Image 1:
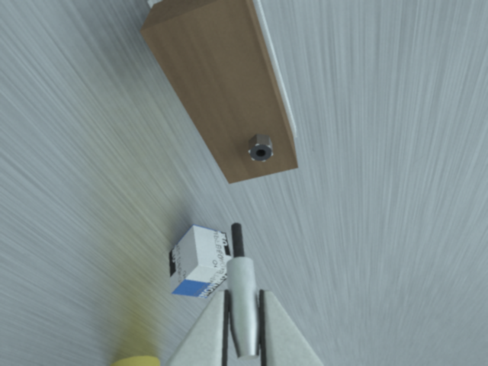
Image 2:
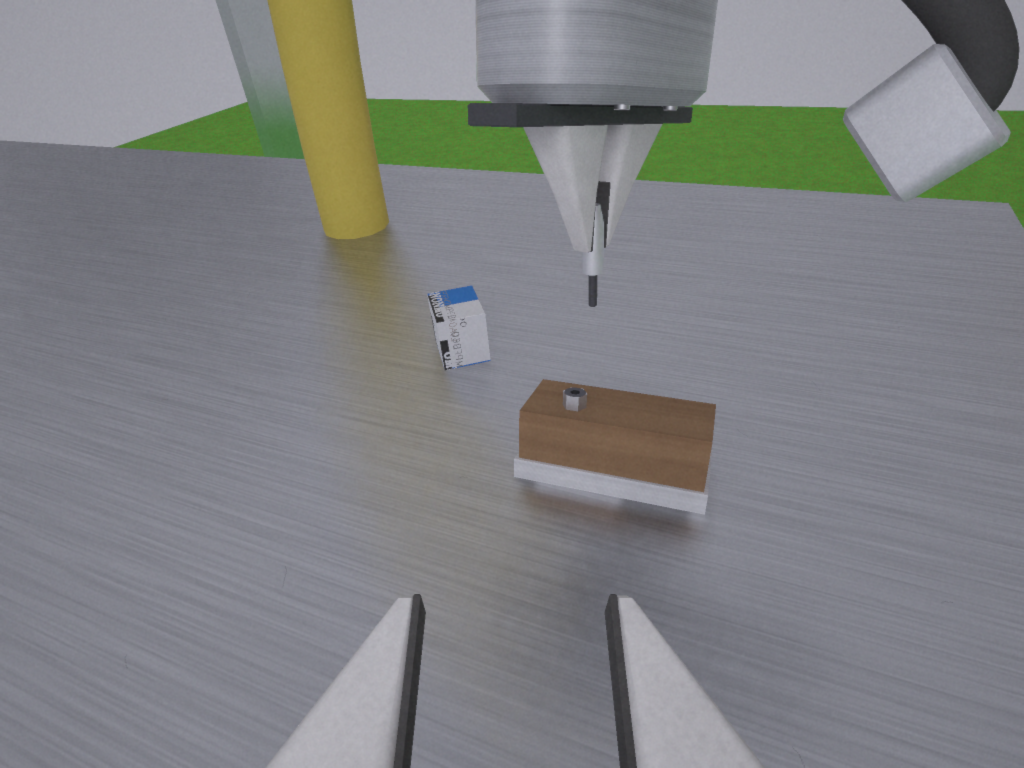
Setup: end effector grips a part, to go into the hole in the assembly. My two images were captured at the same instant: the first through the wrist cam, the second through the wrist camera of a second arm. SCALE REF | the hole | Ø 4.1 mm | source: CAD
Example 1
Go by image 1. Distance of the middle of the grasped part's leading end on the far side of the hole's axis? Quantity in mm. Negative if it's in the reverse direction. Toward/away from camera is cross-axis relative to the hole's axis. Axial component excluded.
-0.4
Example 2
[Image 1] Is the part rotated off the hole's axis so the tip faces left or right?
Left
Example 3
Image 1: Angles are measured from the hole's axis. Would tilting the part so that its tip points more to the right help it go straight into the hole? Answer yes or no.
yes
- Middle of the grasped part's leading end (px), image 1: [236, 224]
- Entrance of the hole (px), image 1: [260, 152]
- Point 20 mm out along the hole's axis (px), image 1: [262, 190]
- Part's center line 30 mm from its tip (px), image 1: [244, 318]
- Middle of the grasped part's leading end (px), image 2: [592, 305]
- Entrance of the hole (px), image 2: [575, 392]
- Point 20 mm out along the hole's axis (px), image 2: [577, 346]
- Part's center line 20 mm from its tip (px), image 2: [592, 256]
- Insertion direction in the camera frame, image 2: [-0.01, 0.91, 0.42]
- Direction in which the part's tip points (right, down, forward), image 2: [0.06, 0.87, 0.48]
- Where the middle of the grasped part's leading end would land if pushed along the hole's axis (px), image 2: [587, 385]
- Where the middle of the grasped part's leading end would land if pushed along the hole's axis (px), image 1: [237, 152]
